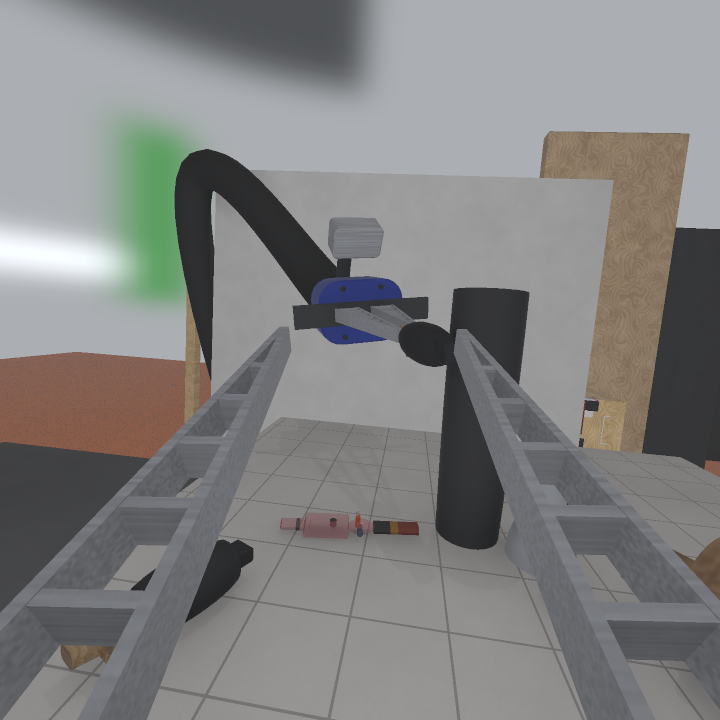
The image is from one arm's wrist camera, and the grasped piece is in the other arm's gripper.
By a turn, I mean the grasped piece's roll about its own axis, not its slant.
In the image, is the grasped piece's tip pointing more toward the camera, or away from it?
toward

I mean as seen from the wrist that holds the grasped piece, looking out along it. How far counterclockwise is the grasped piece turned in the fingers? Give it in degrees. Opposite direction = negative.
-10

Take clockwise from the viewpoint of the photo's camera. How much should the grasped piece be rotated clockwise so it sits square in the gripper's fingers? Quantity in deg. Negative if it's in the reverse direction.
10

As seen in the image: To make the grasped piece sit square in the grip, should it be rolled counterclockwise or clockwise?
clockwise

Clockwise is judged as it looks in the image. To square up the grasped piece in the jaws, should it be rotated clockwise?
yes
